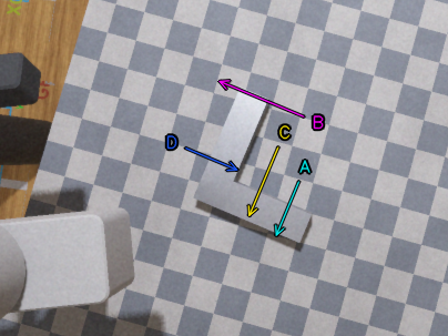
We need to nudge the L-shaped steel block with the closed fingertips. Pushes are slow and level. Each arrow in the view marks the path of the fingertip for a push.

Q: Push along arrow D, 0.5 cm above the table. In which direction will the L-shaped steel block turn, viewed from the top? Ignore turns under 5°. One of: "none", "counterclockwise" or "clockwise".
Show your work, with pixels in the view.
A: The push goes from [185, 148] to [236, 169].
In the view, it goes mostly right.
The center of mass is at [246, 174].
The push's line passes through the center of mass.
Pushing right, through the center of mass, slides it with almost no turn.
Answer: none
